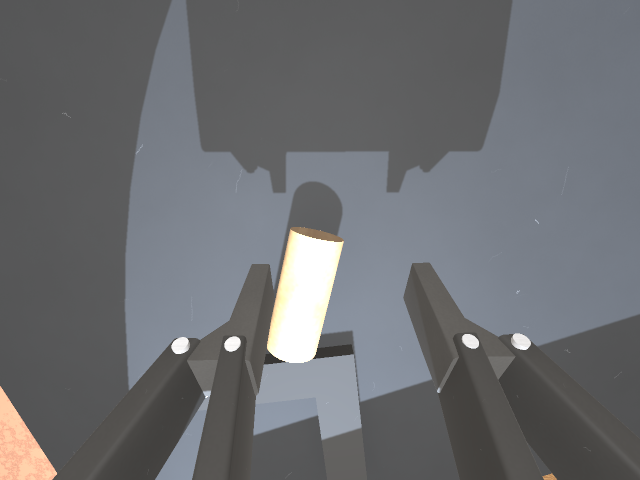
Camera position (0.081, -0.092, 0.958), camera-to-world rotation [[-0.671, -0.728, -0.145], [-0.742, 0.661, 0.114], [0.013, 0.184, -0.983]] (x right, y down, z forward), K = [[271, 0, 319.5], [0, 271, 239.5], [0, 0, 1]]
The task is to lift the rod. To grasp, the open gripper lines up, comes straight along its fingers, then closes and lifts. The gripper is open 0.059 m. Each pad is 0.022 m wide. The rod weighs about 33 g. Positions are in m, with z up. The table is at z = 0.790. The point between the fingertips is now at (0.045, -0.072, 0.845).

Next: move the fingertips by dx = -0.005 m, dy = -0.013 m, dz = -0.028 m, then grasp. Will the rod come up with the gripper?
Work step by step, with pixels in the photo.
Open fingertips: (304, 254) and (414, 253)
Their height above the table: 0.027 m
Way in: a finger hits the rod at (303, 281).
Answer: No

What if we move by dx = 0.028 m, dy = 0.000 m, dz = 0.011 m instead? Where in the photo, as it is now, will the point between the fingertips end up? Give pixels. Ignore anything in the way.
(294, 240)

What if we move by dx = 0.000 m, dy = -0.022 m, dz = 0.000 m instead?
(377, 249)
